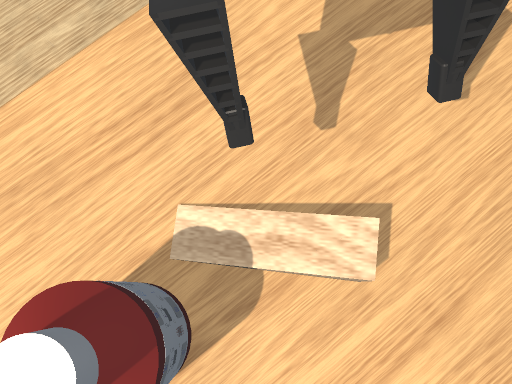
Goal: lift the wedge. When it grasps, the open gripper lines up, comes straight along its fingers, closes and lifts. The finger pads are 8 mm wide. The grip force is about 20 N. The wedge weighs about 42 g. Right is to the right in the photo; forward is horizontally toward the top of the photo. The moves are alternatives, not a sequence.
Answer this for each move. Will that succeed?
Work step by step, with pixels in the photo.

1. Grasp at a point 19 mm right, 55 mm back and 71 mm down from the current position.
Open fingertips: [290, 288] and [425, 257]
Their height above the table: 35 mm
Way in: clear.
The fingers overlap it by 7 mm from their tips.
They meet a corner or a slope.
That's too steep for friction to hold.
Answer: No.

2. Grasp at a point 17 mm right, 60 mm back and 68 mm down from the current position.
Open fingertips: [288, 298] and [425, 266]
Their height above the table: 38 mm
Way in: clear.
The fingers overlap it by 3 mm from their tips.
They meet a corner or a slope.
That's too steep for friction to hold.
Answer: No.
